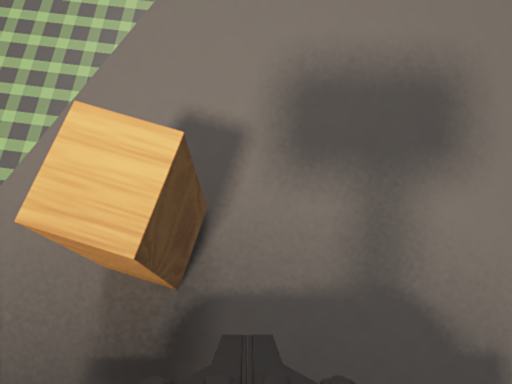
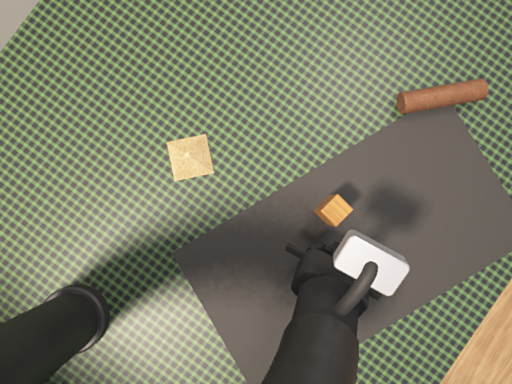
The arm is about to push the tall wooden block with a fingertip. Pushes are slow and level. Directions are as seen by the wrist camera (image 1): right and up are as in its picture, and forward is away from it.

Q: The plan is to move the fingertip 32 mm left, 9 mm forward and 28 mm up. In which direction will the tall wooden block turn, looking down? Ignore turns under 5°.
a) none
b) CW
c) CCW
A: b

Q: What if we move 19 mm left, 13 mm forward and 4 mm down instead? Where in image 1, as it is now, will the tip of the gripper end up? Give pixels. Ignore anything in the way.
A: [186, 353]
